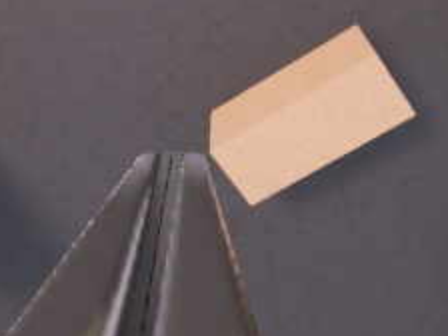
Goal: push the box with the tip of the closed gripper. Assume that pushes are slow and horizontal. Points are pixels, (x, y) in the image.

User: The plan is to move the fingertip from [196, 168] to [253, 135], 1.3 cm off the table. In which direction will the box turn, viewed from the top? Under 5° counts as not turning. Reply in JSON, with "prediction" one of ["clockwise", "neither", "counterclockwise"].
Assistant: {"prediction": "neither"}
